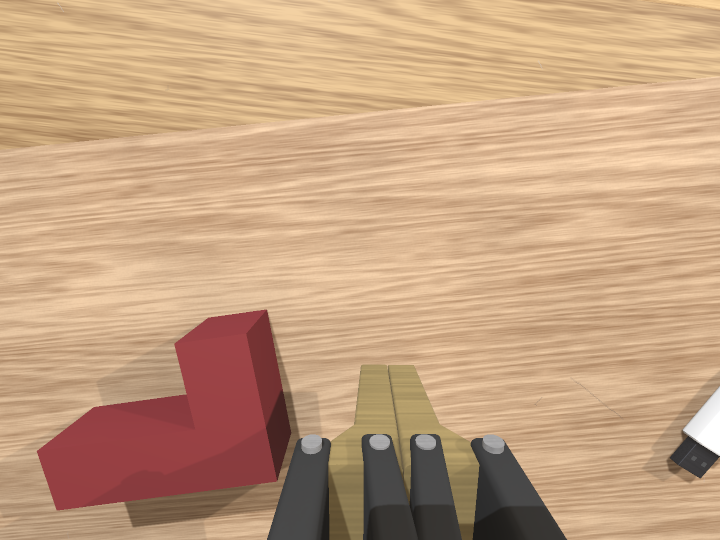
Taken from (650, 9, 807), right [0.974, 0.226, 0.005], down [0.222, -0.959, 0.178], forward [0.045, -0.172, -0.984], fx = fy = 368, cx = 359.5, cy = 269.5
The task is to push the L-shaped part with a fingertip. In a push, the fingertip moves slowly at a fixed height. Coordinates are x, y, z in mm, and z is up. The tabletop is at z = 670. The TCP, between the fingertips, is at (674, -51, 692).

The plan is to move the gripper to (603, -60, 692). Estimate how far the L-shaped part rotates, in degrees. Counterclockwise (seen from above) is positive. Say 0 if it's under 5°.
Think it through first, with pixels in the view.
The push goes from (386, 396) to (177, 377).
In the view, it goes mostly left.
The center of mass is at (192, 420). Projected to the push's height, it's at (182, 433).
The push's line passes above the center of mass.
Pushing left, above the center of mass, turns it counterclockwise.
Answer: 19

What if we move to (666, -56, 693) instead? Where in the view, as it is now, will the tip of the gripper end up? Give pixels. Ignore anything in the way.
(362, 407)
